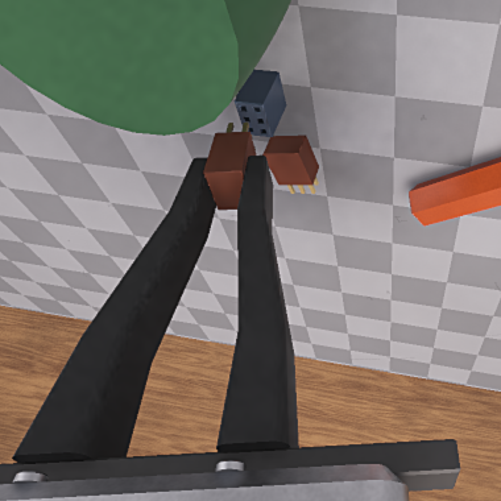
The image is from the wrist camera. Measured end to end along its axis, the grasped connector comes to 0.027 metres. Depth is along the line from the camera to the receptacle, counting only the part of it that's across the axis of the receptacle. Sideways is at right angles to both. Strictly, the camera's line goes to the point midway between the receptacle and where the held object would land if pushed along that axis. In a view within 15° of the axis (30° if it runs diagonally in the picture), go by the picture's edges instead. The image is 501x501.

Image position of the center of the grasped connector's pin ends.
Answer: (242, 136)
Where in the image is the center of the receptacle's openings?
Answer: (253, 120)
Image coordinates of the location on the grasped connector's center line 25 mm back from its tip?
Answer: (230, 186)
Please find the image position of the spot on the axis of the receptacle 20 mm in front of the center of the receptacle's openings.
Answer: (233, 160)
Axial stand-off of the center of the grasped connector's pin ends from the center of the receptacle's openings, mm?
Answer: 11 mm
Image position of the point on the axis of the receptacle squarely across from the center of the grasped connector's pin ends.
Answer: (243, 140)
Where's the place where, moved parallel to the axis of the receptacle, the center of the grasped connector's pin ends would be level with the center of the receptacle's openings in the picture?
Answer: (252, 116)
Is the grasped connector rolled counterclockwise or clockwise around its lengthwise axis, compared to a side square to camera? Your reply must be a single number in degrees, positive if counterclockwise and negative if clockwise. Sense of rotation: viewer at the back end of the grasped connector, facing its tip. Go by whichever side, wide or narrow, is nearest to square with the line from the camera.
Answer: +23
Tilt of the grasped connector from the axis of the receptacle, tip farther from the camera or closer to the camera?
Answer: Farther
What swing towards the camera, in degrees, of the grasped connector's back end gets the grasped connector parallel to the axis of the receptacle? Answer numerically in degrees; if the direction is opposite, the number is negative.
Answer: -11
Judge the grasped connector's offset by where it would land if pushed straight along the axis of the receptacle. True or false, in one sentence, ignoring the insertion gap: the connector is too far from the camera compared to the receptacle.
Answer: False, it is not too far from the camera.
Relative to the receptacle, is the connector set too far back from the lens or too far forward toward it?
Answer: Too far forward toward the lens, 2 mm.
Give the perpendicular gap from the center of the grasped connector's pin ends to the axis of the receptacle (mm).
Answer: 2 mm
